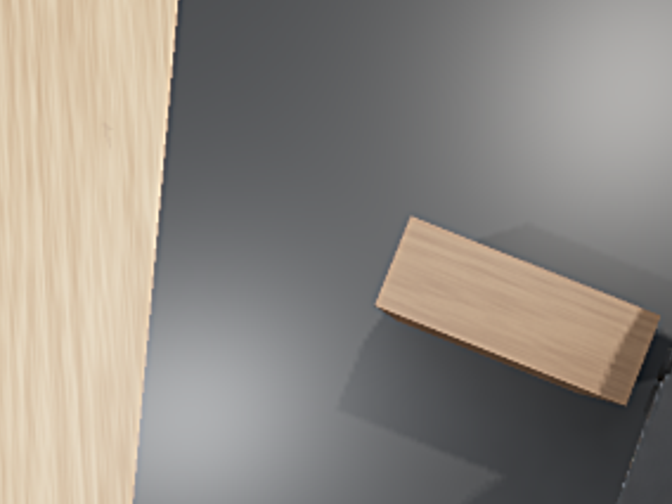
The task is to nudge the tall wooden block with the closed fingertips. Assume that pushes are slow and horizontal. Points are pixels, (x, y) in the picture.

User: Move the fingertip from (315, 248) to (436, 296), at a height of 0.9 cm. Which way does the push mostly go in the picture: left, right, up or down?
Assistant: right

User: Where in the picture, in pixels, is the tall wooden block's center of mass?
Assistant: (507, 318)

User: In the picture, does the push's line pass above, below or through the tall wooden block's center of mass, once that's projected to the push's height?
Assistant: Through it

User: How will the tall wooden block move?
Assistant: It slides along with almost no turn.
